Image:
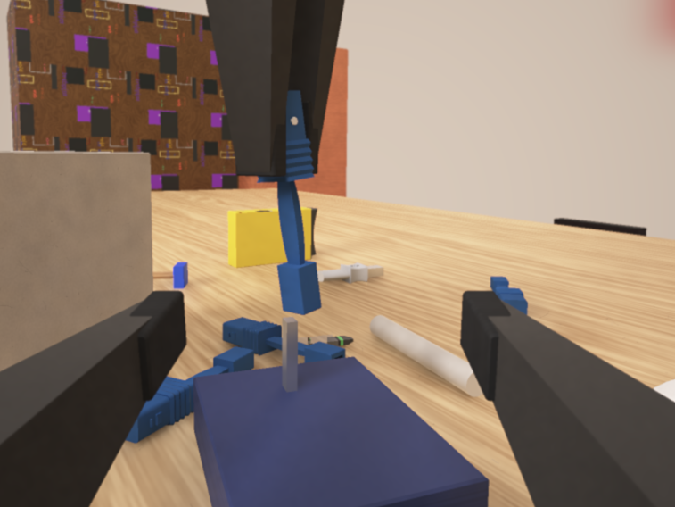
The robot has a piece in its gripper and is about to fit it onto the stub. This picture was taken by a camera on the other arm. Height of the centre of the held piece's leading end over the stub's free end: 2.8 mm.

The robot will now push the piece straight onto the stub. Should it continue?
No. Swing the piece's back end 7° to the right, pivoting on its bottom. Twist it 25° clockwise, as seen from its back end. Shift the piece 4 mm to the left and 2 mm toward the viewer. Then slide it straight on.
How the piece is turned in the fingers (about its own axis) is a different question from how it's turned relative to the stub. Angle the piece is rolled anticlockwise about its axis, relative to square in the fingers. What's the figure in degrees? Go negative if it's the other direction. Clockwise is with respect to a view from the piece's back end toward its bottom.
-22
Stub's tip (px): (289, 319)
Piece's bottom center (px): (302, 309)
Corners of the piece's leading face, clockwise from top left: (282, 311), (300, 303), (322, 307), (303, 315)
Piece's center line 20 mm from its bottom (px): (294, 249)
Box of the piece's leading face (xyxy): [282, 303, 322, 315]
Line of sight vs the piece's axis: 72°
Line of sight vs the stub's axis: 73°
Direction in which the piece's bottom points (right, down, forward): [0.11, 0.98, 0.14]
